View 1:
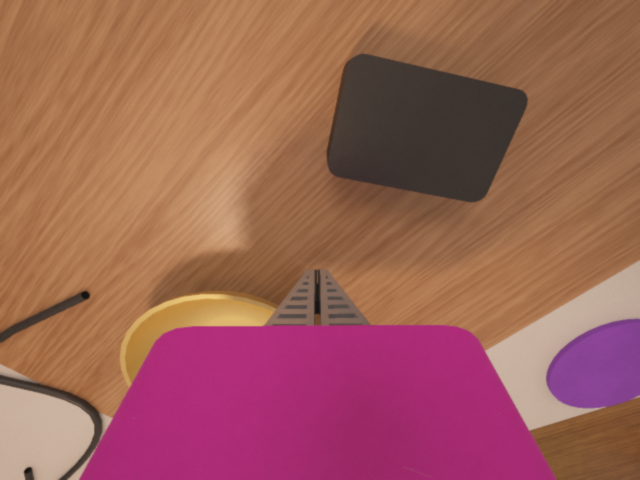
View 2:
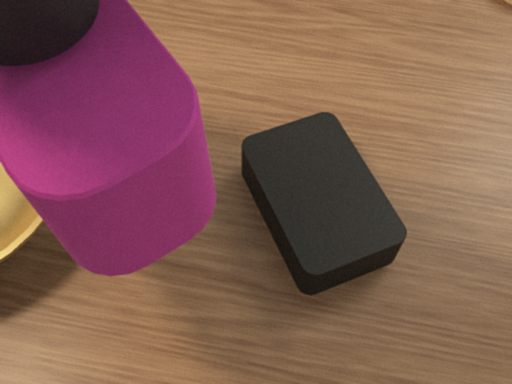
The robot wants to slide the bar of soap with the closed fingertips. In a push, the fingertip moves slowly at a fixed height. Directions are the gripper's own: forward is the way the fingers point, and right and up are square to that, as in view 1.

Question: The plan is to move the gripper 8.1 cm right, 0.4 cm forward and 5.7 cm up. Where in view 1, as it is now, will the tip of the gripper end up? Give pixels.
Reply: [475, 182]

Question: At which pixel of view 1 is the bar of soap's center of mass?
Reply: [416, 131]

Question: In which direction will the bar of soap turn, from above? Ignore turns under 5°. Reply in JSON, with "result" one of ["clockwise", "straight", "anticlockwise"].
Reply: {"result": "anticlockwise"}

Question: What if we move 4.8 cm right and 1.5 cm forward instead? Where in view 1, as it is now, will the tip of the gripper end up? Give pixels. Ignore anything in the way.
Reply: [393, 261]
